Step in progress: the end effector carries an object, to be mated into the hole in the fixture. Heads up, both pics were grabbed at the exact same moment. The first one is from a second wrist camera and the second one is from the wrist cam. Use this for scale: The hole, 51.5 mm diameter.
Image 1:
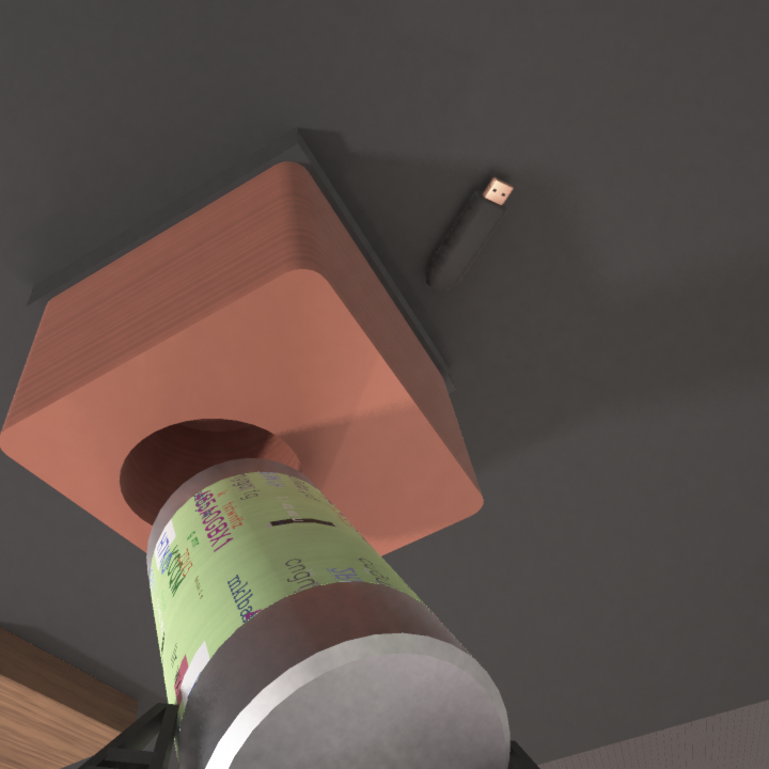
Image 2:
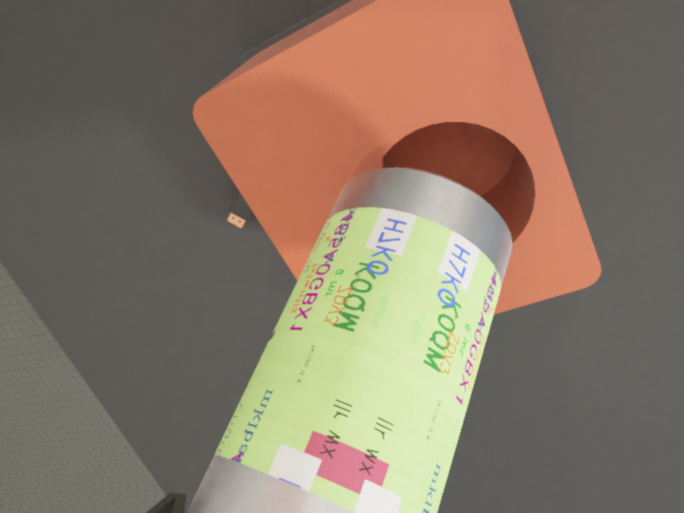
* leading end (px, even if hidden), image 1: [243, 545]
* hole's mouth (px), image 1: [213, 483]
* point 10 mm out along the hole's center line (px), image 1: [212, 510]
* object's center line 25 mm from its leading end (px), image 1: [263, 585]
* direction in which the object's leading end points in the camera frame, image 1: [-0.37, -0.18, 0.91]
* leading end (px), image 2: [424, 221]
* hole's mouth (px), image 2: [450, 200]
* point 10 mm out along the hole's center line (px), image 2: [450, 214]
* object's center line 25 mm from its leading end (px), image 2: [395, 297]
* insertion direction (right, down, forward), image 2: [0.15, -0.52, 0.84]
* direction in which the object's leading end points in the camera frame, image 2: [0.37, -0.82, 0.44]
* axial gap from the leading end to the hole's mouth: 21.0 mm
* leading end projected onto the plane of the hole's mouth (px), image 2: [425, 190]
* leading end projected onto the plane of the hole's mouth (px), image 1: [243, 487]
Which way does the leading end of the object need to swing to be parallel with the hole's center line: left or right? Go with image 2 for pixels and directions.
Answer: left
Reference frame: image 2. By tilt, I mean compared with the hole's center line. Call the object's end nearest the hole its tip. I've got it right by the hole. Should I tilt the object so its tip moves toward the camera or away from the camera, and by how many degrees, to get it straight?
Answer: Tip away from the camera, 27.6°
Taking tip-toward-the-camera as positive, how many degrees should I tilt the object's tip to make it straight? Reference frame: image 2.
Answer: -27.6 degrees
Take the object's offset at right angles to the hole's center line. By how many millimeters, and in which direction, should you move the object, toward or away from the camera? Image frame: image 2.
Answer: 3.6 mm away from the camera
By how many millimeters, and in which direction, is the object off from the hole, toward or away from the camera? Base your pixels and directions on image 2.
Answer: 3.6 mm toward the camera
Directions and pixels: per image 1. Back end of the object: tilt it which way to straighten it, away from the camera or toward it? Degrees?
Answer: Away from the camera, 30.3°
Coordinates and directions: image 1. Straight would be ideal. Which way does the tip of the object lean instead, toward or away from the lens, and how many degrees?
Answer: Away from the lens, 30.3°
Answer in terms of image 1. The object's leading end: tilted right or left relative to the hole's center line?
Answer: left
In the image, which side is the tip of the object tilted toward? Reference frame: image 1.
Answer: Left
